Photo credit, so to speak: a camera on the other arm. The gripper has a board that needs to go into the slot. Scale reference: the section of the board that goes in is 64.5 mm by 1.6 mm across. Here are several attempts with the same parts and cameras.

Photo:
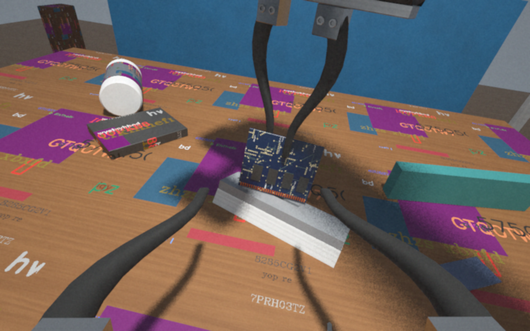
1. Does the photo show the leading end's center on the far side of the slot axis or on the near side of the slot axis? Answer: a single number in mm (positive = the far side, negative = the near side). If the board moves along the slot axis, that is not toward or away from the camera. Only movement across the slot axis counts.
-5
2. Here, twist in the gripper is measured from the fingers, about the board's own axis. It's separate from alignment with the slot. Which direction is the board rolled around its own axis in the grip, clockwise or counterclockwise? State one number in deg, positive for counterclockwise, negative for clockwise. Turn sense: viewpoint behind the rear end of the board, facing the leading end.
26
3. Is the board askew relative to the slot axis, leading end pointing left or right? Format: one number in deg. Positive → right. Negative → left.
1
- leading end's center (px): (271, 193)
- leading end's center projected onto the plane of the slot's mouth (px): (271, 195)

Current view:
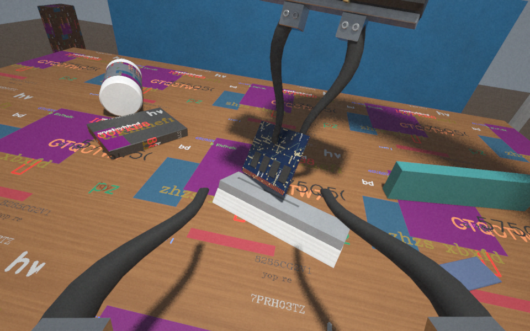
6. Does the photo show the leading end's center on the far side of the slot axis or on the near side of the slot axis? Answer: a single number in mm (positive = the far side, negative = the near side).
4
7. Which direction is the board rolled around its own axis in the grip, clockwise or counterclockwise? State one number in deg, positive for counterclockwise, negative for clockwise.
-24
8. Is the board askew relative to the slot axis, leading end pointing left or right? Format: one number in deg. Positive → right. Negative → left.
-7
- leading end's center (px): (261, 182)
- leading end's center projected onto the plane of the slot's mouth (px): (259, 187)

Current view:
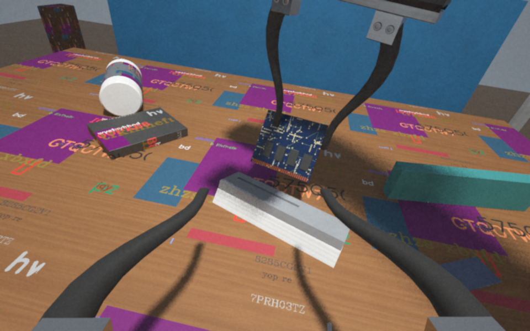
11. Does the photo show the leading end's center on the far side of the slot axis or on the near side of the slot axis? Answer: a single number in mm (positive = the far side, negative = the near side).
16
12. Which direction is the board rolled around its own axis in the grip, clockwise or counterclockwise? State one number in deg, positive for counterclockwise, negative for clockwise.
-3
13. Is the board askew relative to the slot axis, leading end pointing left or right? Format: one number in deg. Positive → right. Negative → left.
-3
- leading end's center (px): (277, 171)
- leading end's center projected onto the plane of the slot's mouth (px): (273, 185)
